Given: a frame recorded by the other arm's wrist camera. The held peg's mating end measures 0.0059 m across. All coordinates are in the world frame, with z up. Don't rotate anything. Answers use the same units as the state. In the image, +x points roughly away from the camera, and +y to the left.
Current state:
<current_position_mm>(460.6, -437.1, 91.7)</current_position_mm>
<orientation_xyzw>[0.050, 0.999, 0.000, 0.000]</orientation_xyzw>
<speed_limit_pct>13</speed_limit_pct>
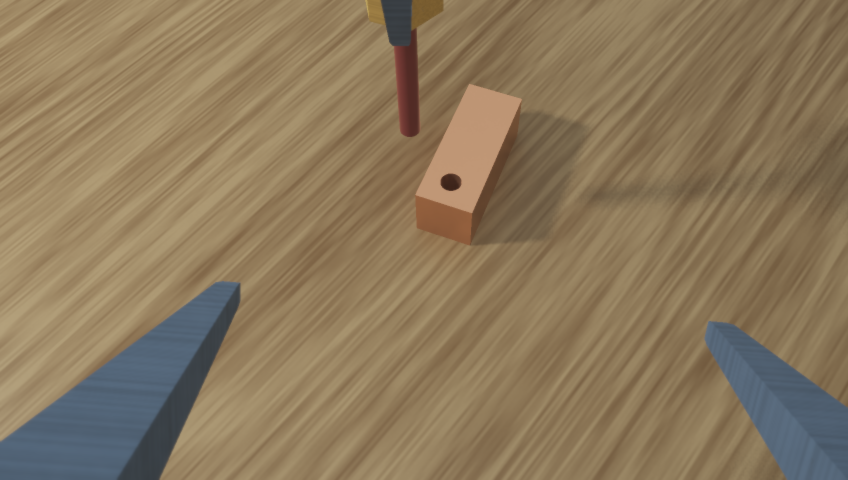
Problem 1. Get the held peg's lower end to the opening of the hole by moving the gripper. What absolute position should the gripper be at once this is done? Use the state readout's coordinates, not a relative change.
(459.0, -448.9, 66.2)
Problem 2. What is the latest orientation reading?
[0.050, 0.999, 0.000, 0.000]
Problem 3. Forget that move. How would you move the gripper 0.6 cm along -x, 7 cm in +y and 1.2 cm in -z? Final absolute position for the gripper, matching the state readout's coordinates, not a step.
(454.6, -367.1, 79.7)
